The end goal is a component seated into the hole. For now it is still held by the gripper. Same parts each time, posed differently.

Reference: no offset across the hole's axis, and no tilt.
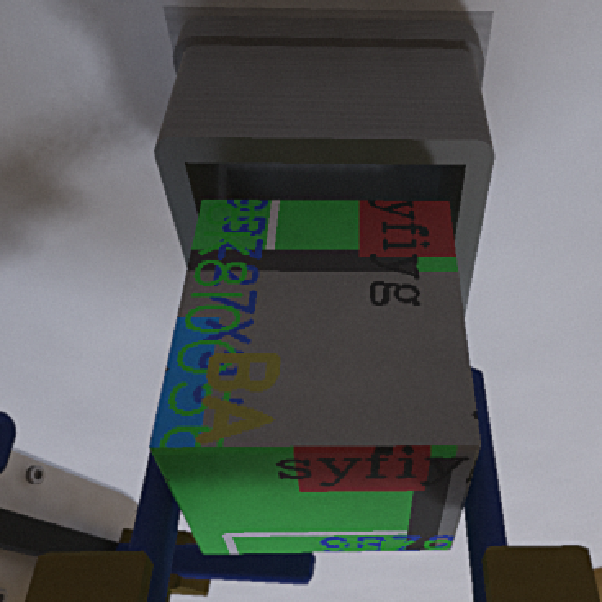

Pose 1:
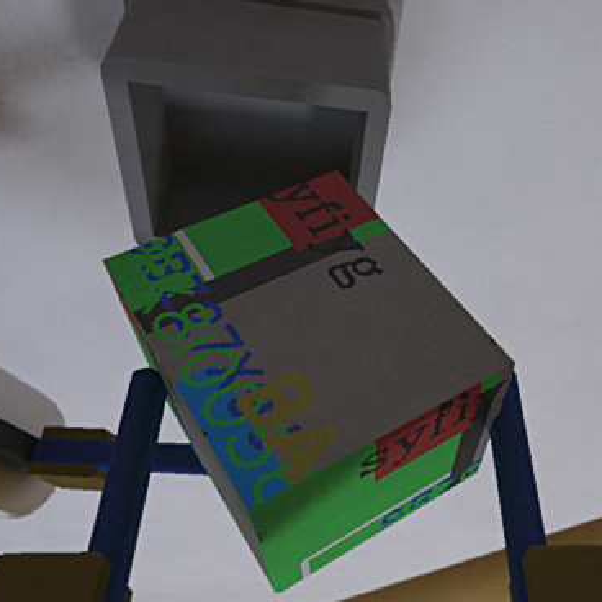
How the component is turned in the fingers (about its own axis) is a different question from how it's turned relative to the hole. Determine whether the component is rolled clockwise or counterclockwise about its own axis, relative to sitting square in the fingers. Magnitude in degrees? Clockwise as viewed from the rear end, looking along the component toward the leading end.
0.8° clockwise
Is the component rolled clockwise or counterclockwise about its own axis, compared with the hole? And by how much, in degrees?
6.9° counterclockwise
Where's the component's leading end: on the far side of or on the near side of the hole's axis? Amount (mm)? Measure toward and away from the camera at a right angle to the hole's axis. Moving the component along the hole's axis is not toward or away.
7.4 mm to the near side
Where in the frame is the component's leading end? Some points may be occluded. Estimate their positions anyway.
(239, 280)
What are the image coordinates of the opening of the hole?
(251, 179)

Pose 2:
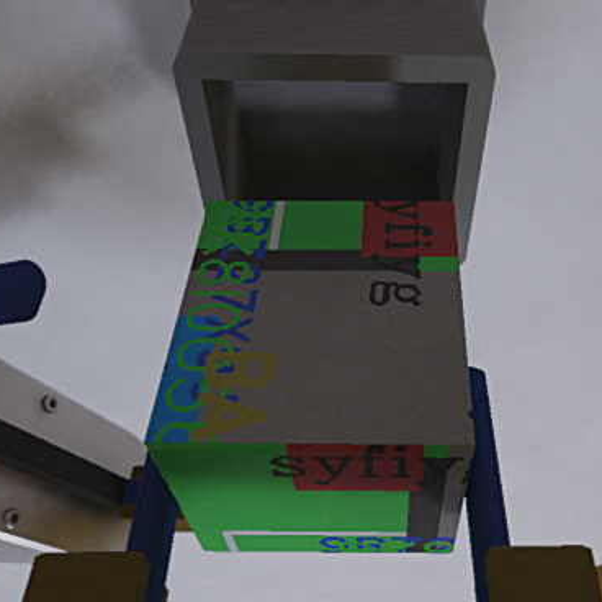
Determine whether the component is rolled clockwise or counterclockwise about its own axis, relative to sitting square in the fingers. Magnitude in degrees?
1.7° counterclockwise
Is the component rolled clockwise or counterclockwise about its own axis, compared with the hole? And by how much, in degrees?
1.7° counterclockwise
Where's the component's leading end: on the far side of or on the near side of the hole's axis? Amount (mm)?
7.2 mm to the far side
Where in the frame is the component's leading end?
(337, 271)
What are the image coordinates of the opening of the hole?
(339, 177)

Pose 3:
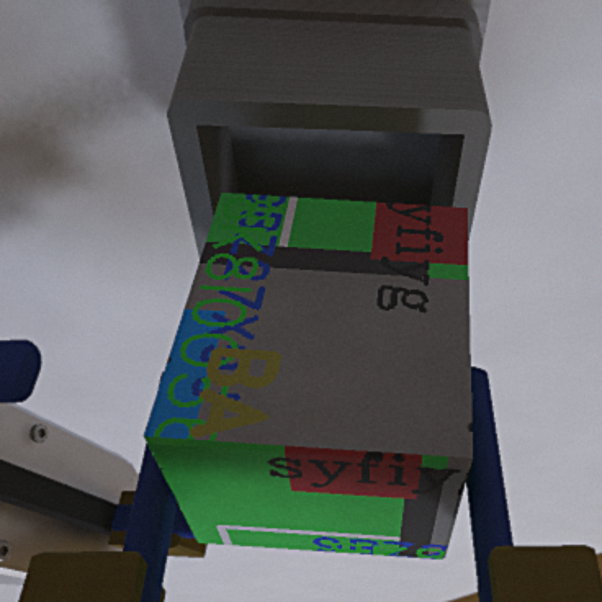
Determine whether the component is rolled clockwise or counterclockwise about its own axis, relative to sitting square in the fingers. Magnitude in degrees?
0.0°
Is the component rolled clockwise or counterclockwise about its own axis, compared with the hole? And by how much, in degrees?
1.6° counterclockwise
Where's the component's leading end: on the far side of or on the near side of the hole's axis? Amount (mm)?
0.0 mm
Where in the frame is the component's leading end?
(346, 269)
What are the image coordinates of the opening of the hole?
(332, 218)

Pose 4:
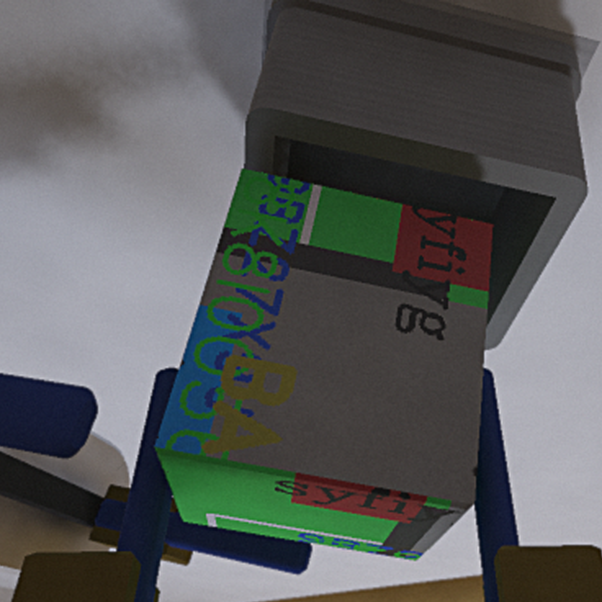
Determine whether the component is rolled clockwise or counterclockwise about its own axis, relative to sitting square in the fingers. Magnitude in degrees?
8.1° clockwise
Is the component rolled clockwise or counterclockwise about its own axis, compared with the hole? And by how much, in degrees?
1.1° counterclockwise
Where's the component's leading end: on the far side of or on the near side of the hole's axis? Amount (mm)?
1.0 mm to the near side
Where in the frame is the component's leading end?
(356, 257)
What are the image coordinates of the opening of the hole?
(394, 251)

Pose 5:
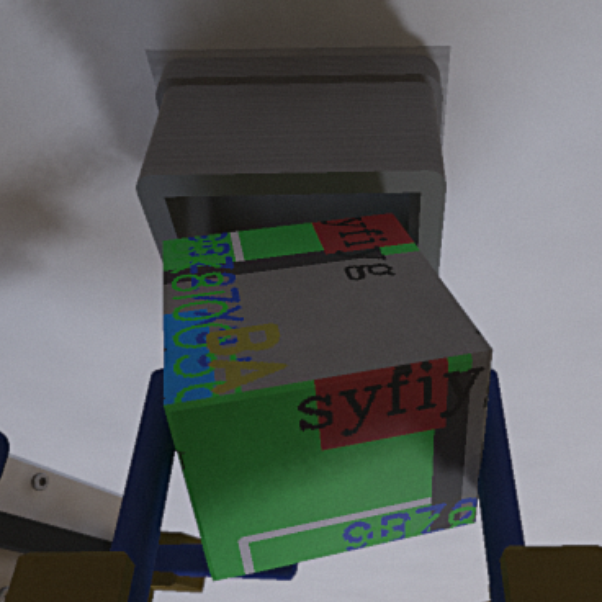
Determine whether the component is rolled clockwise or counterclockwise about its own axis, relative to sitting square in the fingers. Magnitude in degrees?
2.1° counterclockwise
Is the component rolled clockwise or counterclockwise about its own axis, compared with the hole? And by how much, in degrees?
1.7° clockwise
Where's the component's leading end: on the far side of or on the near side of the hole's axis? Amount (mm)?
2.6 mm to the near side
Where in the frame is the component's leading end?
(290, 305)
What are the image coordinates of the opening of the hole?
(303, 272)

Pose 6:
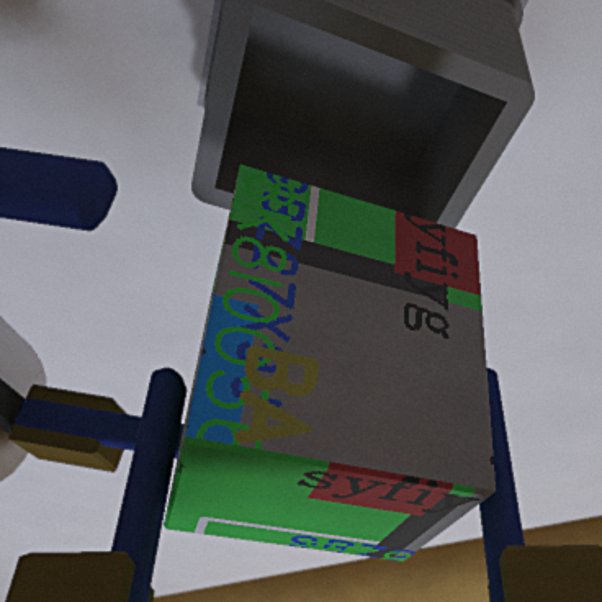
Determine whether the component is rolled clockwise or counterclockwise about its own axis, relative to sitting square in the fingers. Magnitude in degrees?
18.7° clockwise
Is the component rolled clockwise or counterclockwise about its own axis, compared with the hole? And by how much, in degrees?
1.1° counterclockwise
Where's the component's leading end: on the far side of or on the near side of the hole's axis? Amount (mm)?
9.1 mm to the far side
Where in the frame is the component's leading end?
(336, 262)
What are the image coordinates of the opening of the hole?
(352, 147)

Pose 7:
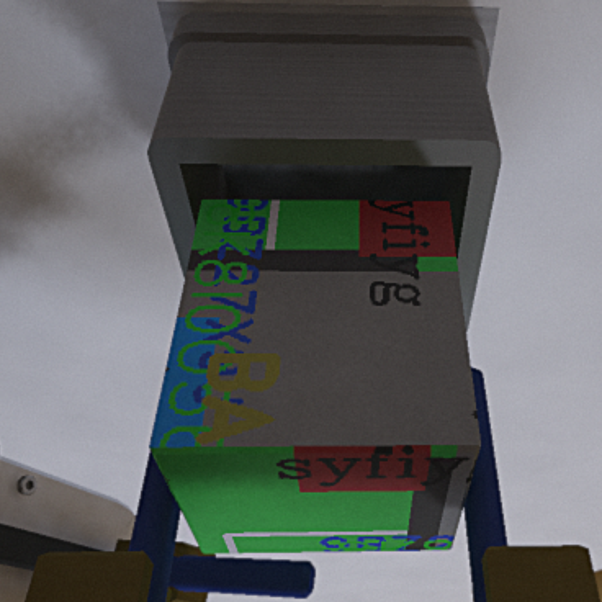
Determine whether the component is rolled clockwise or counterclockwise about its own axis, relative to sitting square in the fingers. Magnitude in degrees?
0.0°
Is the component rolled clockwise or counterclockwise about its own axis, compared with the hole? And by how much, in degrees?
0.0°
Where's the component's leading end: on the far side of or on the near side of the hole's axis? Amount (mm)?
2.9 mm to the far side
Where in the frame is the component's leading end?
(330, 270)
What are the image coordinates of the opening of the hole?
(331, 255)
